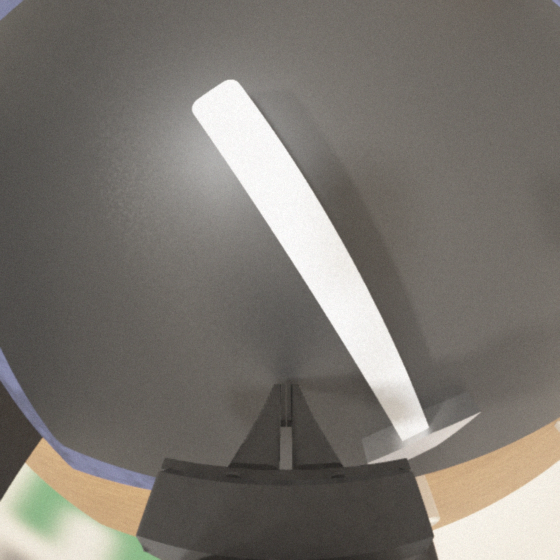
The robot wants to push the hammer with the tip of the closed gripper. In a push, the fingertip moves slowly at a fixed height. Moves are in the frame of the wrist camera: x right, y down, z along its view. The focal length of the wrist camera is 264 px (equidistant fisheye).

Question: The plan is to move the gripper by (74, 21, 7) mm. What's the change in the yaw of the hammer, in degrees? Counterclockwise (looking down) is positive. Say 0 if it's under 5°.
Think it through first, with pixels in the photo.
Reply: The push goes from (286, 387) to (408, 406).
In the photo, it goes mostly right.
The center of mass is at (407, 425). Projected to the push's height, it's at (405, 419).
The push's line passes above the center of mass.
Pushing right, above the center of mass, turns it clockwise.
Answer: -29
